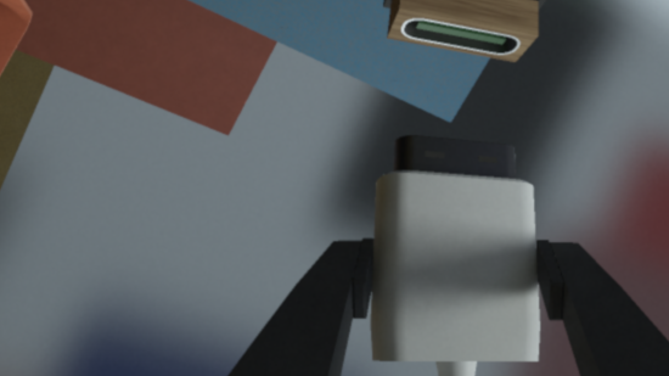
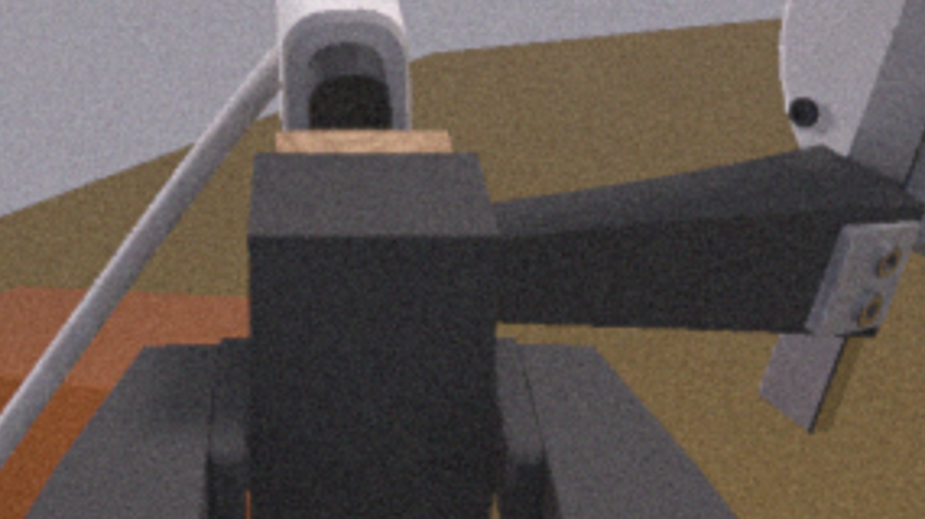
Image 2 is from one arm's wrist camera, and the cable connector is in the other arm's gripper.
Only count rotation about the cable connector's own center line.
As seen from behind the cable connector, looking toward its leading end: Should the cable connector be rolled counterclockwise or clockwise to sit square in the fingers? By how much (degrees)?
counterclockwise, 16.7 degrees
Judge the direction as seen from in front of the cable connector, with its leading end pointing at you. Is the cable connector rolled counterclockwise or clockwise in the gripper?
counterclockwise
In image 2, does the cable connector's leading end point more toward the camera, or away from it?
toward
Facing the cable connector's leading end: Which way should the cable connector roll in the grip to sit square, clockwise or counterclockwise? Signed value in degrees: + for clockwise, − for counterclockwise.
16.7
